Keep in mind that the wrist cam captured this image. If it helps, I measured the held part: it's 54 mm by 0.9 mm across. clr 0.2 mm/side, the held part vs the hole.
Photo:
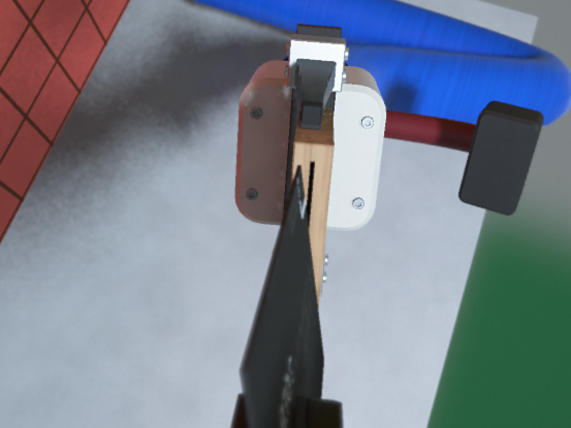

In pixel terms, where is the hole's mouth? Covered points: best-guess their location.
[304, 257]
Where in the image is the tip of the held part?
[311, 266]
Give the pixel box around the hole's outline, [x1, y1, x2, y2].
[294, 164, 314, 341]
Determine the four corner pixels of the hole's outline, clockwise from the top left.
[309, 164], [314, 165], [299, 341], [294, 341]
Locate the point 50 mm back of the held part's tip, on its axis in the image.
[295, 385]
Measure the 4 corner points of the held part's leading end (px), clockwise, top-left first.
[298, 170], [301, 169], [323, 354], [320, 354]
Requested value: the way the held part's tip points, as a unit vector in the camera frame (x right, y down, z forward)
[0.06, -0.30, 0.95]
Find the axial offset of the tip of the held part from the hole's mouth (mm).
10 mm
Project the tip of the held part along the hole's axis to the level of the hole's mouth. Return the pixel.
[312, 250]
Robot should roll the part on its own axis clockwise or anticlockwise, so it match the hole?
clockwise
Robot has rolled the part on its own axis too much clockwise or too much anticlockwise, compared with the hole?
anticlockwise
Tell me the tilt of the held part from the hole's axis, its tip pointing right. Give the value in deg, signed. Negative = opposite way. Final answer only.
2
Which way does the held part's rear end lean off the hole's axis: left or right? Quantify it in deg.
Left, 2°
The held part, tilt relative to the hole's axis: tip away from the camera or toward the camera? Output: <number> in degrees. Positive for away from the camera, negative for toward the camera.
1
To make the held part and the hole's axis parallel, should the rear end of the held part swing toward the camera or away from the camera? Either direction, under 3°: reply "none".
none
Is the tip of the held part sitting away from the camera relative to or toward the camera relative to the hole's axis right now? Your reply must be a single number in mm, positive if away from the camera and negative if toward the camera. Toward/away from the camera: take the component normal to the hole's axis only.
-2
